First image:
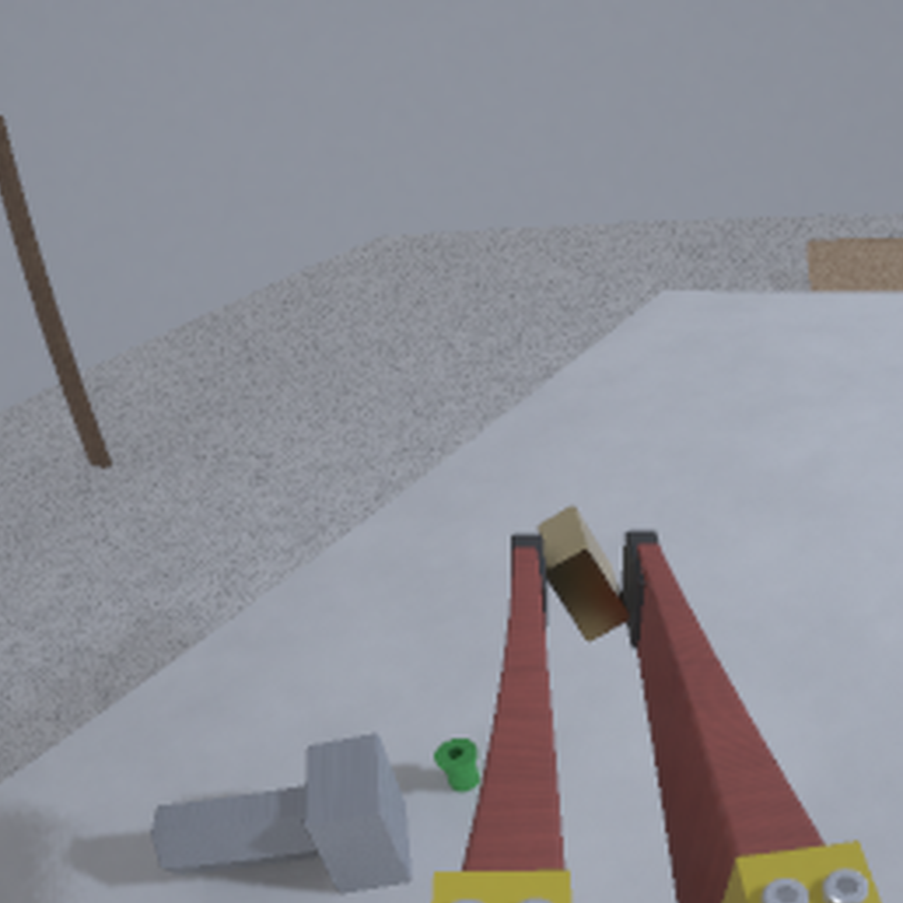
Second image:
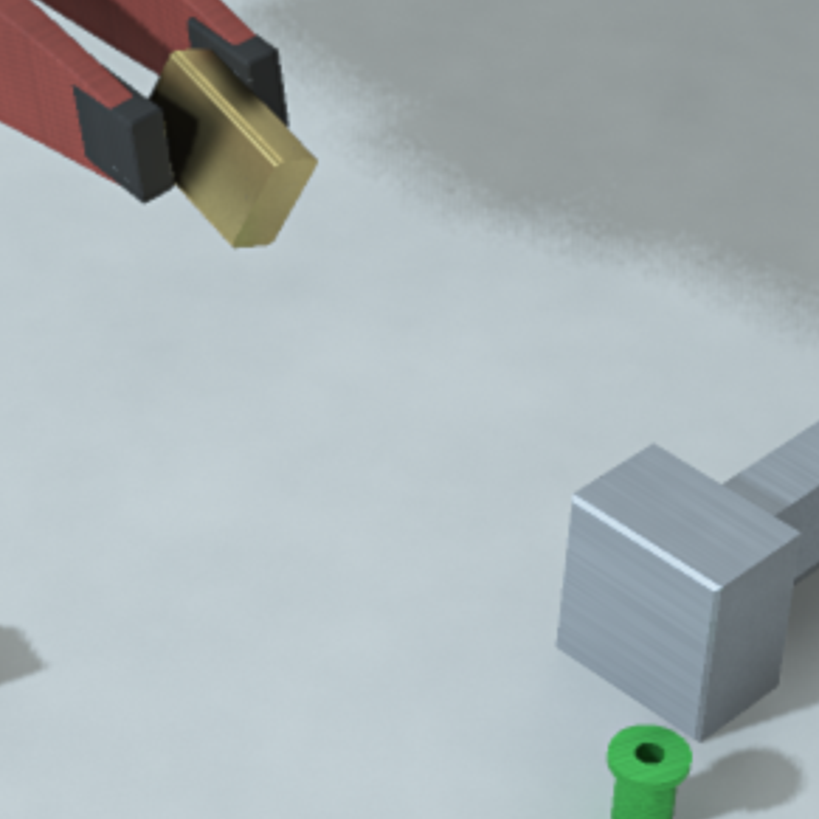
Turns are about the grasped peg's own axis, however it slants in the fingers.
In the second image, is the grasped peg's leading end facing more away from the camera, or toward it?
Toward

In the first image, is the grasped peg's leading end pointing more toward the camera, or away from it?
Away

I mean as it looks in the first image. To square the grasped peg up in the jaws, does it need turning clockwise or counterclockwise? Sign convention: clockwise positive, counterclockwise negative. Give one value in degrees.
30
